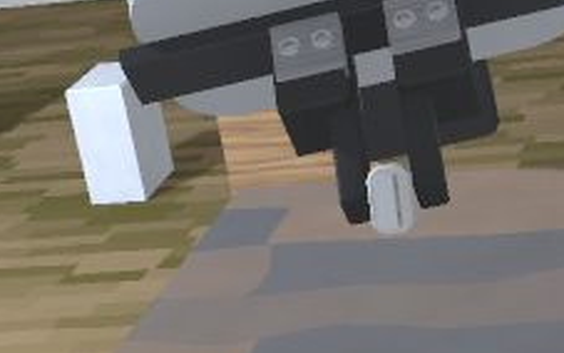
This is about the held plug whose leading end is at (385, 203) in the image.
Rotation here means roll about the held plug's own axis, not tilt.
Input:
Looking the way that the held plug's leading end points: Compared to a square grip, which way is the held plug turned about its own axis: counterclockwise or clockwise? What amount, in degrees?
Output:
counterclockwise, 5.7°
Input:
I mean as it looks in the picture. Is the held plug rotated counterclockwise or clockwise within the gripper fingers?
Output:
clockwise
